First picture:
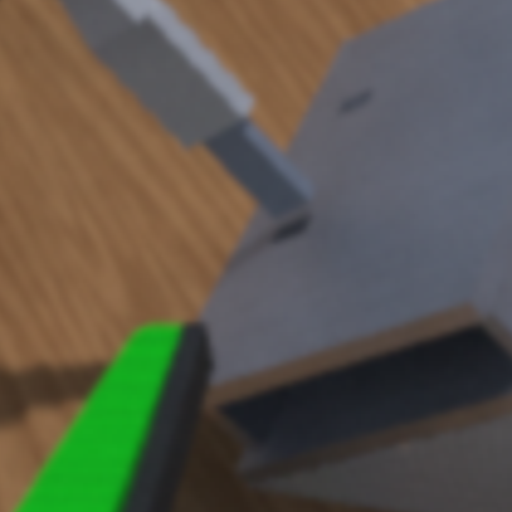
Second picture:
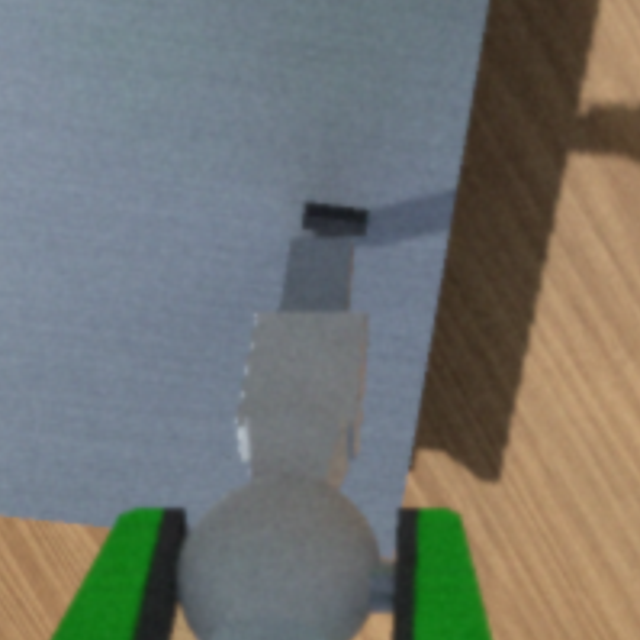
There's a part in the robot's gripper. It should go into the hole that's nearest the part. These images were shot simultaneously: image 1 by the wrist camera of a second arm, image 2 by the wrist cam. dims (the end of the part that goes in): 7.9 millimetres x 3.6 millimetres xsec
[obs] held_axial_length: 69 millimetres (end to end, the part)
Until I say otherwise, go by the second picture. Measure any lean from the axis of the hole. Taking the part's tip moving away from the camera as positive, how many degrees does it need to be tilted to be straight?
3.0°
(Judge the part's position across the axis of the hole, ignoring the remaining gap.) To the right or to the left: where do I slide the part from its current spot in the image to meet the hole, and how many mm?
To the right, 1.2 mm
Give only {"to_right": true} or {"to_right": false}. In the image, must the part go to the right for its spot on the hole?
{"to_right": true}
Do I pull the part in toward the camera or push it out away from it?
Pull it in toward the camera, 3.3 mm.
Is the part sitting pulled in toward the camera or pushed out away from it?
Pushed out away from the camera, 3.3 mm.
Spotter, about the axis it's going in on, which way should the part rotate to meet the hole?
Clockwise
